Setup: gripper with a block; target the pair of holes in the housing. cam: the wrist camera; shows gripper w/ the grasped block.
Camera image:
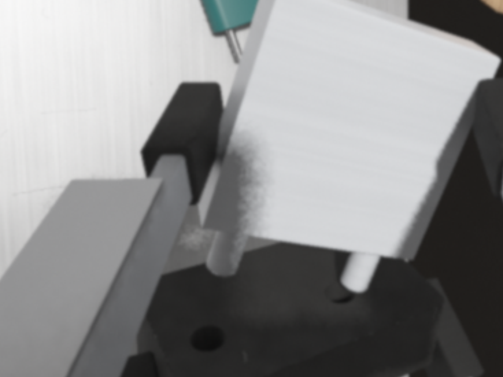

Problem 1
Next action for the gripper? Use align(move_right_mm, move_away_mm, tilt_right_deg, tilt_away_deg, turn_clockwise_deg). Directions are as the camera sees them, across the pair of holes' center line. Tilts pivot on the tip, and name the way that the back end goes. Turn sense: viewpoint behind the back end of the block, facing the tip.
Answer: align(-1.9, -6.1, -14, -7, -16)

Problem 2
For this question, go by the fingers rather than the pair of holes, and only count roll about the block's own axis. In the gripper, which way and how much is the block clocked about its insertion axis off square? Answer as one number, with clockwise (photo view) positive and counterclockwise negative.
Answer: -19°

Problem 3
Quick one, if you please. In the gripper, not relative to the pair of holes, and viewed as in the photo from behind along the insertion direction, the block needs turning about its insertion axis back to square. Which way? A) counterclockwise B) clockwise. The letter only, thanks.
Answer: B
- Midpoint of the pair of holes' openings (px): [278, 314]
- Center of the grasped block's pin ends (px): [290, 277]
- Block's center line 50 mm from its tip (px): [370, 65]
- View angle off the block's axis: 59°
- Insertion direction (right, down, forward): [-0.13, 0.90, 0.42]
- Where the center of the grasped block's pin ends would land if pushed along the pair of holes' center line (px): [288, 295]
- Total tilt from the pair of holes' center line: 16°
